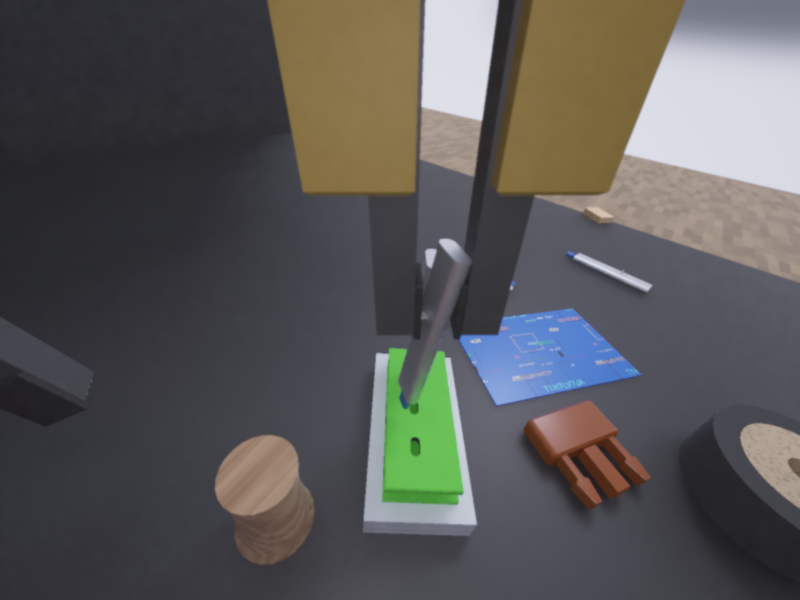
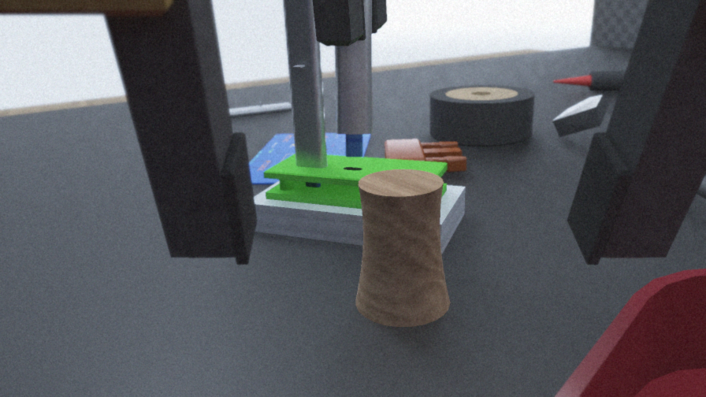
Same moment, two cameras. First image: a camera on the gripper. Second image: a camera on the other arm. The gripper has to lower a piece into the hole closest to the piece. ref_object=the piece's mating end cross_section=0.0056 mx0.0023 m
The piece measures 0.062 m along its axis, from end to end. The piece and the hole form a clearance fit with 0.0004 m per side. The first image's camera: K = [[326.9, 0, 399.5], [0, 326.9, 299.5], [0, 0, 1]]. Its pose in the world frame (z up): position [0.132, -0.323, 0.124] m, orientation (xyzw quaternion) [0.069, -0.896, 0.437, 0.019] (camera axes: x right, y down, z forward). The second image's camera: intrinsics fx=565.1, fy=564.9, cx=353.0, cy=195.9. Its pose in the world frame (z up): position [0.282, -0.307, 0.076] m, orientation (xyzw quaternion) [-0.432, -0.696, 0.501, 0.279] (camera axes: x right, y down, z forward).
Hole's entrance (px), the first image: (413, 406)
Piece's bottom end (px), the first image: (403, 402)
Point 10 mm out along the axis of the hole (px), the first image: (417, 389)
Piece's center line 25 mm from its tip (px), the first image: (419, 354)
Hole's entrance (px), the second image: (352, 168)
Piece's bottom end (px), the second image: (354, 156)
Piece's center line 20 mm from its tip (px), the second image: (353, 93)
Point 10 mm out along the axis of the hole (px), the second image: (351, 139)
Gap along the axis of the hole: 5.7 mm
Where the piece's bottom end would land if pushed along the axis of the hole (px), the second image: (355, 173)
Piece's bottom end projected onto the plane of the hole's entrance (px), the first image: (402, 412)
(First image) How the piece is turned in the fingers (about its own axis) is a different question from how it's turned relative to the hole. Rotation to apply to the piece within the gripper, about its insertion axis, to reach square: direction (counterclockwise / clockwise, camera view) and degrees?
clockwise, 20.2°
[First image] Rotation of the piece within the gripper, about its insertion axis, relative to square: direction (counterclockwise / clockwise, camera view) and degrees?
counterclockwise, 20.2°
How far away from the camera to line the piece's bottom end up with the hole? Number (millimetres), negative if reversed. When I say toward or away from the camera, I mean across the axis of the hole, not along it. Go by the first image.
+3.3
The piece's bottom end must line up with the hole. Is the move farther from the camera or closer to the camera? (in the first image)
Farther
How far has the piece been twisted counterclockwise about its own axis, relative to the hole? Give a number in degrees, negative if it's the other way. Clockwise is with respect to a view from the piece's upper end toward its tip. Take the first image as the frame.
+20.2
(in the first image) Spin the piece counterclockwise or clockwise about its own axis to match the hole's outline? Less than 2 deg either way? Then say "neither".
Clockwise
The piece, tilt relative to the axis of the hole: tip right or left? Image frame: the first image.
Left
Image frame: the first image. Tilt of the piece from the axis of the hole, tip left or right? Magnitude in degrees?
5.4 deg left
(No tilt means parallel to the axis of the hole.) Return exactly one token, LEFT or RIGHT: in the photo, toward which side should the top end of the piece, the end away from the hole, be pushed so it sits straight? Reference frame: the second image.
LEFT
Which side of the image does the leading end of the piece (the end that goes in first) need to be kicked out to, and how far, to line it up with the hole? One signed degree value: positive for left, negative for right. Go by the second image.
-2.0°
